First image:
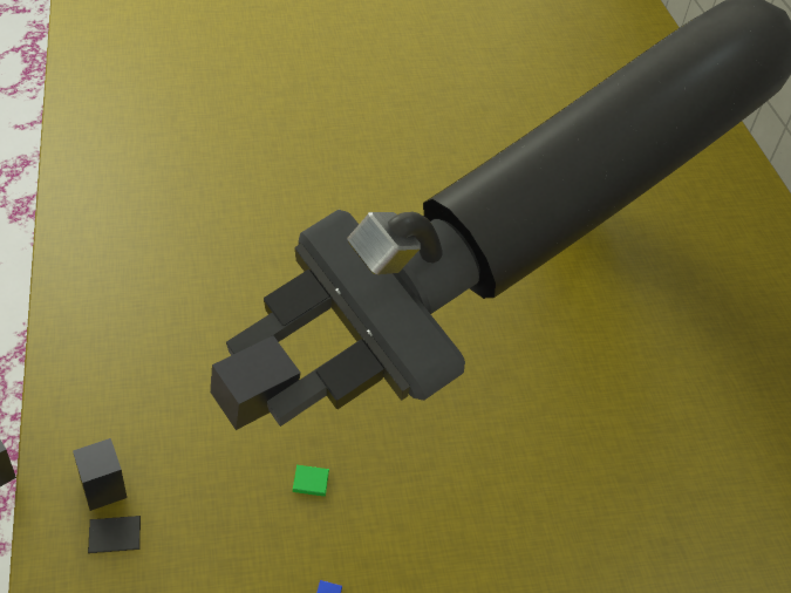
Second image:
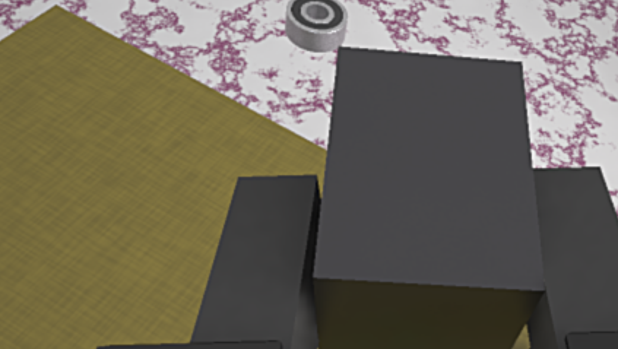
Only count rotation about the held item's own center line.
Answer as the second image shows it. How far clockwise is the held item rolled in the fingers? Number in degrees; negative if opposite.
7
